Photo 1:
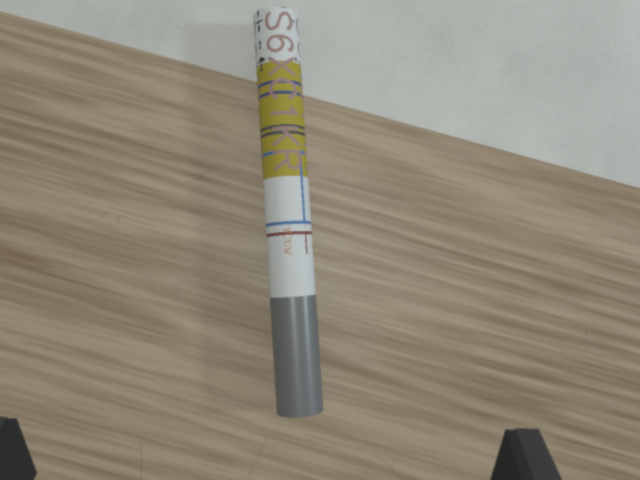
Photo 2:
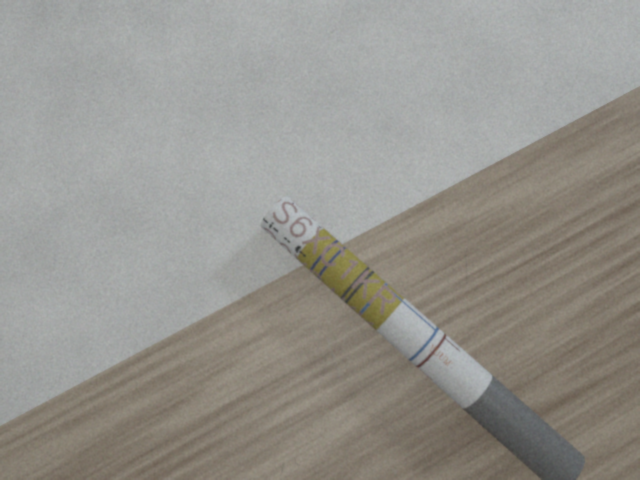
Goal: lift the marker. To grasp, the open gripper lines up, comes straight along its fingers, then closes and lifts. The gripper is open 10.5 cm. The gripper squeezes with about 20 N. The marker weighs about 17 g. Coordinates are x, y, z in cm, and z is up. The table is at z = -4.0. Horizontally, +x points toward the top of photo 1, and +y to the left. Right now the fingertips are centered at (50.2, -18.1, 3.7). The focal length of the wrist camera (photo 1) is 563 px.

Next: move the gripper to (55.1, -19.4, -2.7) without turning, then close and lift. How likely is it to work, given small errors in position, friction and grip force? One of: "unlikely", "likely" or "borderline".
likely

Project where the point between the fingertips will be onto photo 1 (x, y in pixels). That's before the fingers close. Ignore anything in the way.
(318, 243)
